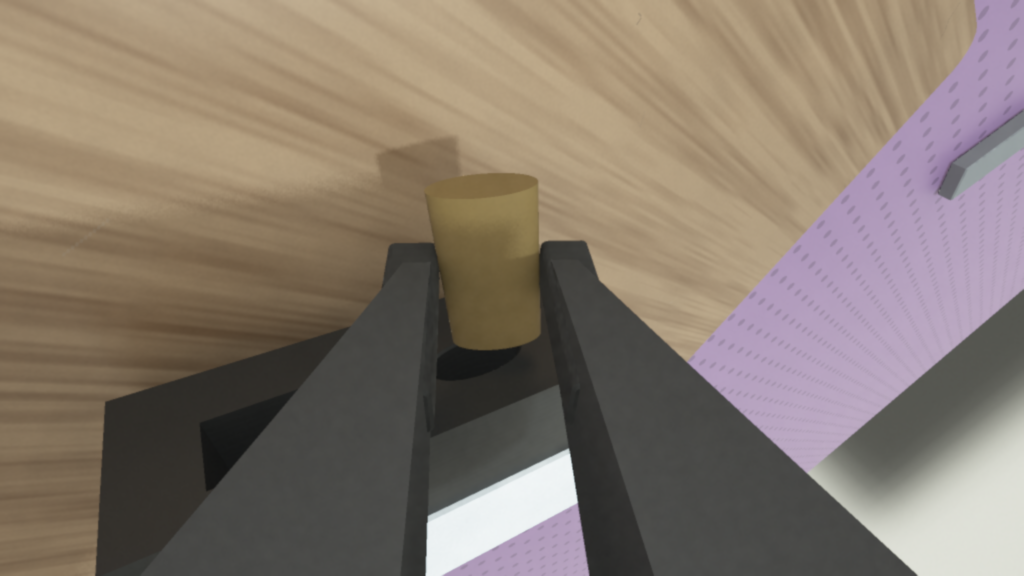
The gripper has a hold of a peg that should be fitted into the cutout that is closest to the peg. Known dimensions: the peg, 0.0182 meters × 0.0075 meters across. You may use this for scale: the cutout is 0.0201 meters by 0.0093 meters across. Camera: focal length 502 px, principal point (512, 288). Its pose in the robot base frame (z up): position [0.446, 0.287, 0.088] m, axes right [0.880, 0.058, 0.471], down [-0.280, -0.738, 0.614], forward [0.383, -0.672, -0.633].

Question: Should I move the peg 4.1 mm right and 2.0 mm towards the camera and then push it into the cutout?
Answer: No. That move goes the wrong way. Swing the peg's tail end 6° right, pivoting on its leading end. Twist it 23° counterclockwise, as seen from its tail end. Shift the peg 4.1 mm left and 2.0 mm towards the camera. Then guide it straight in.

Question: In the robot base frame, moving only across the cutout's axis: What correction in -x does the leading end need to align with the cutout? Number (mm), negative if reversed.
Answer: 4.5

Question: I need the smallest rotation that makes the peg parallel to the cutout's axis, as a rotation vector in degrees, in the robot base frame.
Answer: [3, 0, -5]

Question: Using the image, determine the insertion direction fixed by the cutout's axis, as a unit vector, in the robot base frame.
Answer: [0.00, -1.00, 0.00]

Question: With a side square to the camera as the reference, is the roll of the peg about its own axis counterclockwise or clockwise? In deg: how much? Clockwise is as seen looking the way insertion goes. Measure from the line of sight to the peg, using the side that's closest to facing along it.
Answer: clockwise, 1°

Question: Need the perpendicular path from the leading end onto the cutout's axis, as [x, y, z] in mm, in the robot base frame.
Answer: [-4.5, 0.0, -0.2]

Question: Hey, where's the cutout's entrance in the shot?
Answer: (476, 355)

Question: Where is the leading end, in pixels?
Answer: (496, 335)

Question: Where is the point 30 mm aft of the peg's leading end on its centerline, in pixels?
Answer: (484, 214)

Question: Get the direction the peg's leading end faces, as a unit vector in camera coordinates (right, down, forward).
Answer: [0.05, 0.74, 0.67]

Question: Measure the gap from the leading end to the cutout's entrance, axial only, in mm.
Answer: 4.2 mm

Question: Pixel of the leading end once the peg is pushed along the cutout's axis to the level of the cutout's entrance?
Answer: (496, 348)
